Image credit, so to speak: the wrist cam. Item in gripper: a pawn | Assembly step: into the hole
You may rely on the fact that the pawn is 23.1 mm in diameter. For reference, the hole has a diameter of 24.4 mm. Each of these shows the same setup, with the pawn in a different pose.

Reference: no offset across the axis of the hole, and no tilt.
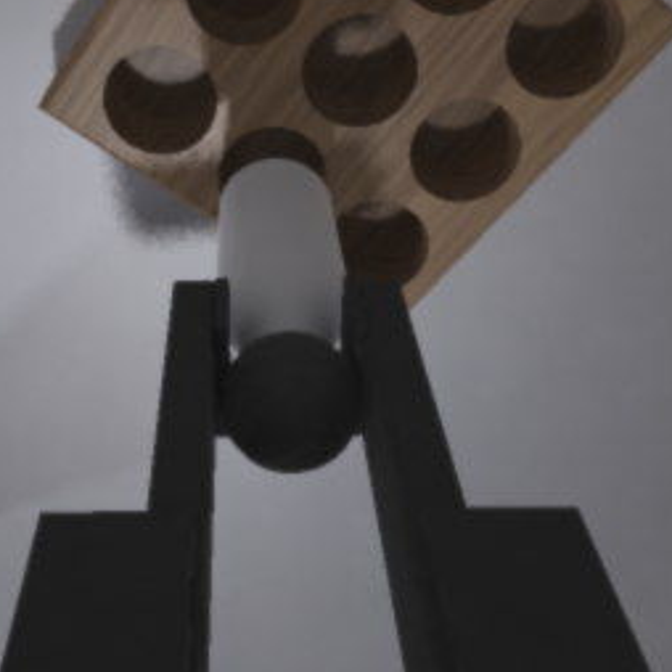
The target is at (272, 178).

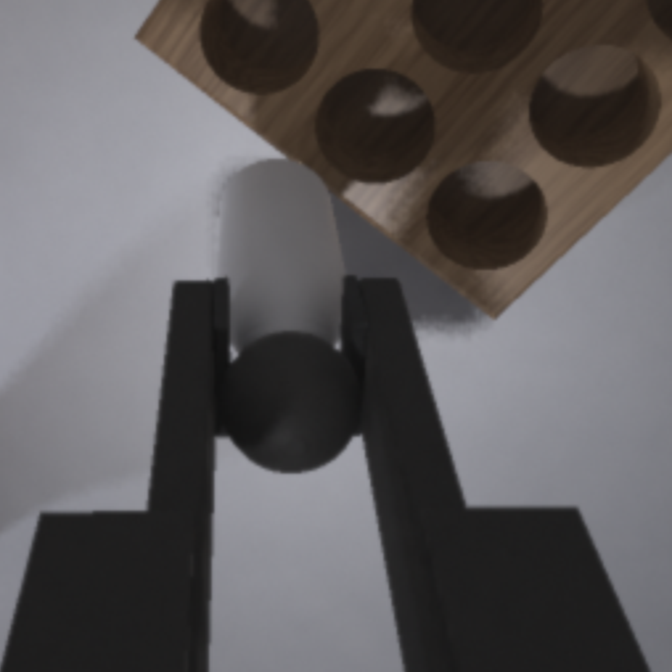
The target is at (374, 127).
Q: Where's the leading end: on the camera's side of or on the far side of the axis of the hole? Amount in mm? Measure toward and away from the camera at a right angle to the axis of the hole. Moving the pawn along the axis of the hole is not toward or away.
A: far side, 20.3 mm

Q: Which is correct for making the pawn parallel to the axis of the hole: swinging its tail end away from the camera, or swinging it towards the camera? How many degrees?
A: towards, 1.9 degrees

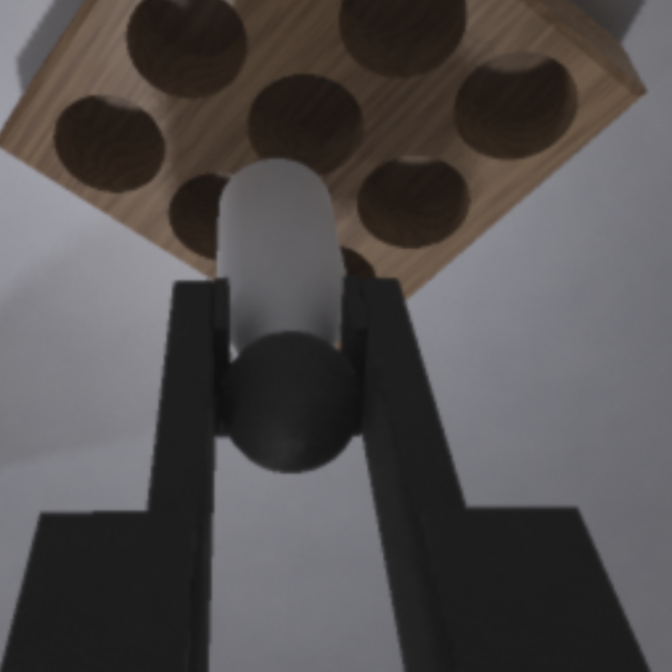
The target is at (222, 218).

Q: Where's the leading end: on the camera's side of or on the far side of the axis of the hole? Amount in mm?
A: camera's side, 12.8 mm

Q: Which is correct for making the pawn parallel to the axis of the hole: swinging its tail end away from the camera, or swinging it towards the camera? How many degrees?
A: away, 8.9 degrees
